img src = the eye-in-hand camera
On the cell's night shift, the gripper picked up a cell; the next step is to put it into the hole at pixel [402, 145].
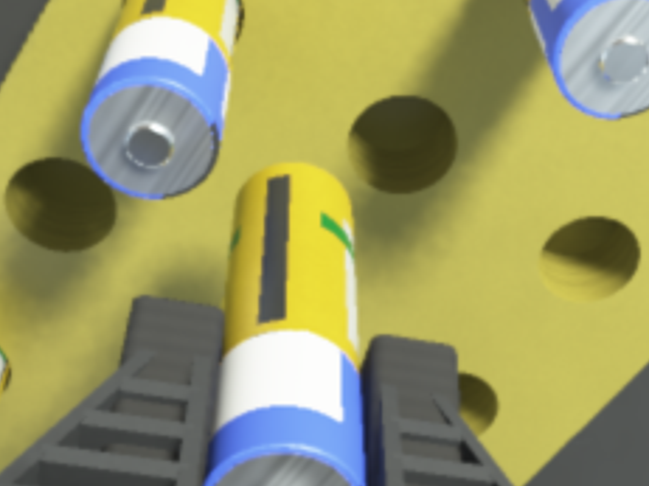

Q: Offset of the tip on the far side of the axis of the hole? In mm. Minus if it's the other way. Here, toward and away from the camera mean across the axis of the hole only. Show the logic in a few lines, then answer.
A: Tip at [292, 212], hole at [402, 145]
Gap along the axis ≈ 24.1 mm
Pushed straight in, it lands at [295, 123]
Its miss has a component of 27.0 px to the near side
Scale that way ≈ 6.44 px/mm
Offset = 27.0 / 6.44 = 4.2 mm
=> -4.2
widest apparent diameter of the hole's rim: 111 px
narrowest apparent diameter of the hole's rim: 98 px
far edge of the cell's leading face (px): [296, 261]
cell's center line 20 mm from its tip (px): [289, 308]
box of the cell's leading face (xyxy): [234, 160, 351, 261]
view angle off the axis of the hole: 28°
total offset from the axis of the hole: 15.3 mm
